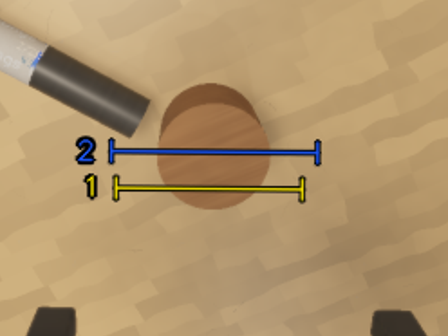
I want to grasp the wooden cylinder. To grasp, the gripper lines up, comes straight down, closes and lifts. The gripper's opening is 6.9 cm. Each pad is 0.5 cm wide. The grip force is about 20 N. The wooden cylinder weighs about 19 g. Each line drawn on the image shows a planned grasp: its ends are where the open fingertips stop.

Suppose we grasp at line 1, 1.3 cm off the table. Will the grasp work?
No
